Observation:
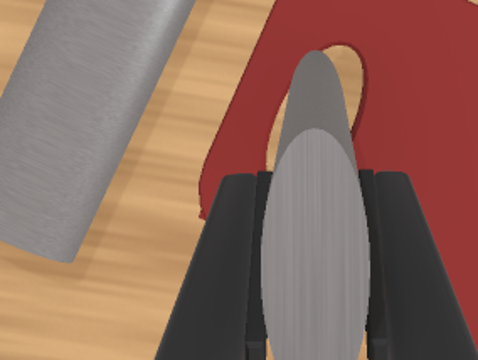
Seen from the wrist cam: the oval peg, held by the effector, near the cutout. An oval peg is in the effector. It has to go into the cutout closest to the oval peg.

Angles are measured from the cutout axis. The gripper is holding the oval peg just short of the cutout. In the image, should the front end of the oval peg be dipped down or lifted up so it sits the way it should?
up
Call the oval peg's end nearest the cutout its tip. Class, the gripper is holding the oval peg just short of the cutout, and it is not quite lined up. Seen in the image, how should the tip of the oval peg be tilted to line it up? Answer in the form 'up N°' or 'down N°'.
up 3.9°
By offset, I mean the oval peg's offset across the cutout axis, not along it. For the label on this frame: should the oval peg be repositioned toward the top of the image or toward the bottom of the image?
Bottom
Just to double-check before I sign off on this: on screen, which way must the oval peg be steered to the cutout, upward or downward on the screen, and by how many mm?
Downward, 0.7 mm
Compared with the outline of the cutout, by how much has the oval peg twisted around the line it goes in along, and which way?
Anticlockwise, 24.2°.
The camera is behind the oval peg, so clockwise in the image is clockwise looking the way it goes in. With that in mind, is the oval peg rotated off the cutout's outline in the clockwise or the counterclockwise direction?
It's rotated off in the counterclockwise direction.
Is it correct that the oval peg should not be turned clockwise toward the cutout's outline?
No
